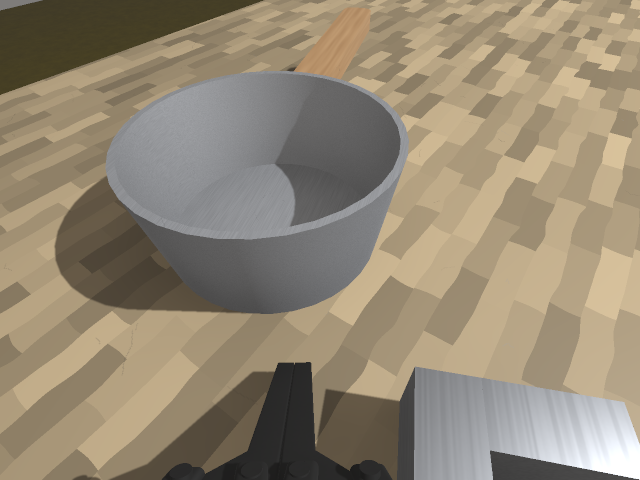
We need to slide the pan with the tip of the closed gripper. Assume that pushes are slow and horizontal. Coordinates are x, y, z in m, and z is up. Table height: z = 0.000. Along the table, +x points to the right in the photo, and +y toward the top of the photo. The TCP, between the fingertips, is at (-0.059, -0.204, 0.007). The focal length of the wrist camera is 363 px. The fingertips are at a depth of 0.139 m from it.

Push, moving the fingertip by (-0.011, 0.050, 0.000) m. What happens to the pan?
It slides along with almost no turn.

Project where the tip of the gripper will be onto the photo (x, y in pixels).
(277, 278)

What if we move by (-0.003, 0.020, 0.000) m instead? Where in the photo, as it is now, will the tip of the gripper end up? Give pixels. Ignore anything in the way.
(290, 337)

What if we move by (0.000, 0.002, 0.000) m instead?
(295, 379)
